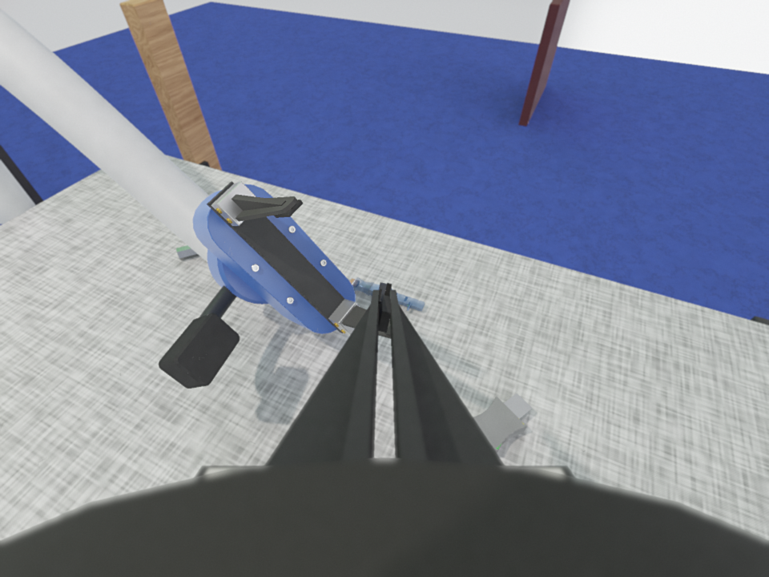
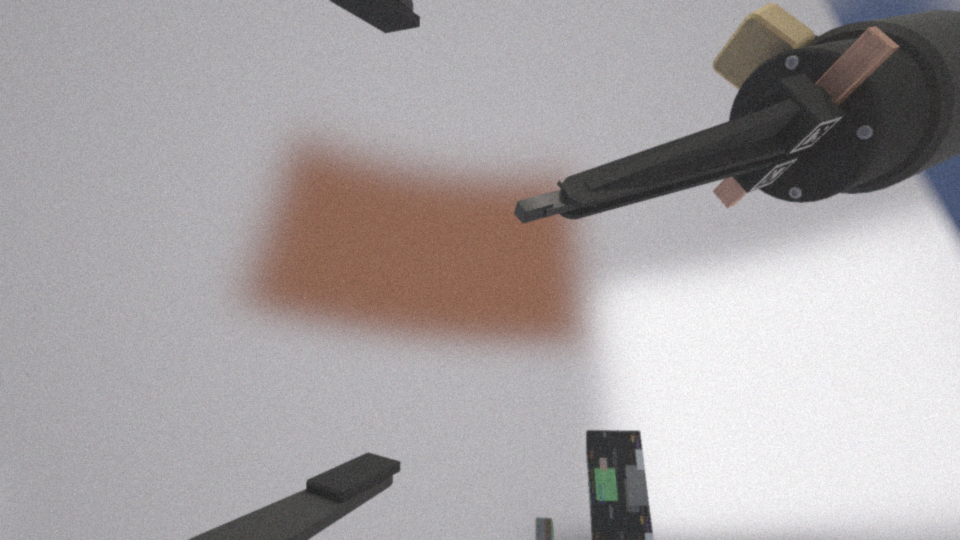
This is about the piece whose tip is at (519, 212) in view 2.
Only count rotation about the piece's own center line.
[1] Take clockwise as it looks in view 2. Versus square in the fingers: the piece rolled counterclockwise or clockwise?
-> Counterclockwise
